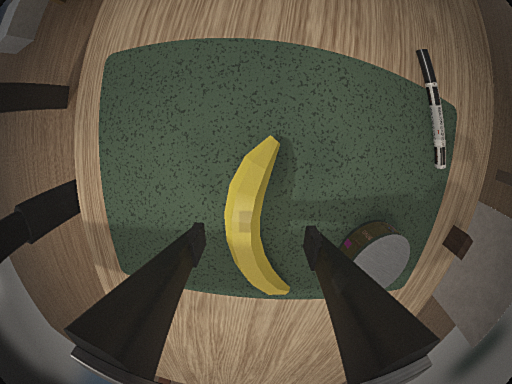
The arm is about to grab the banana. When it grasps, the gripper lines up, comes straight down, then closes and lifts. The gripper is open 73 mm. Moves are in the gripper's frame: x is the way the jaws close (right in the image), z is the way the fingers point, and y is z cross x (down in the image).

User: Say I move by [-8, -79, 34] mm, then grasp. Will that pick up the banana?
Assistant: No.

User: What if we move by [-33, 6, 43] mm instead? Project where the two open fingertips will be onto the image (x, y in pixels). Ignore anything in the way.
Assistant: [184, 215] and [258, 218]

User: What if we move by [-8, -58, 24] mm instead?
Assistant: [199, 150] and [294, 152]

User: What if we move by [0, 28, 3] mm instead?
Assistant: [209, 261] and [298, 264]

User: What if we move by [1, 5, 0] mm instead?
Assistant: [206, 240] and [304, 242]
